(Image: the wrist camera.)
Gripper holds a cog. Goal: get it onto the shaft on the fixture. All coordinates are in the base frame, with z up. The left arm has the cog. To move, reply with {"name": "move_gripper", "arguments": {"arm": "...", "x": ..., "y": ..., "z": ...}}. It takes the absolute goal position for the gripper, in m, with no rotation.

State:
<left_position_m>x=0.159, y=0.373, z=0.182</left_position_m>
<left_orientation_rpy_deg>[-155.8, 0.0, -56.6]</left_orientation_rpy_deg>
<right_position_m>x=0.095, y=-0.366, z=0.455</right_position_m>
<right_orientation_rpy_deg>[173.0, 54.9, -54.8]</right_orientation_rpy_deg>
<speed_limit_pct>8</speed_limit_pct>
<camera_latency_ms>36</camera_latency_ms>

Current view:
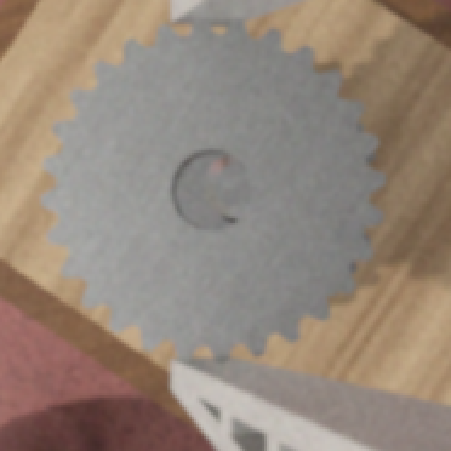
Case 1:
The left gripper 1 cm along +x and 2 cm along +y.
{"name": "move_gripper", "arguments": {"arm": "left", "x": 0.169, "y": 0.393, "z": 0.182}}
